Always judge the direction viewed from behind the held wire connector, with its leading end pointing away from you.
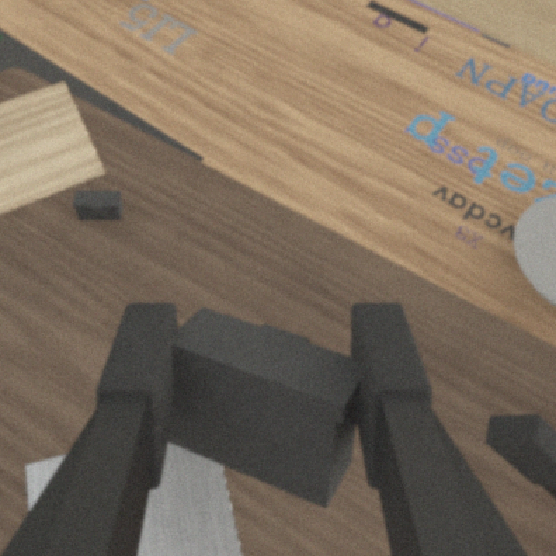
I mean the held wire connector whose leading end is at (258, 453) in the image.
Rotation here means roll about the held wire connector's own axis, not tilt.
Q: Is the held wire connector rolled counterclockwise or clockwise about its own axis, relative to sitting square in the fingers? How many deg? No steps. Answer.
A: 25.8 degrees clockwise

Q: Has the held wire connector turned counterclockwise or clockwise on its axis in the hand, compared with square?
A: Clockwise
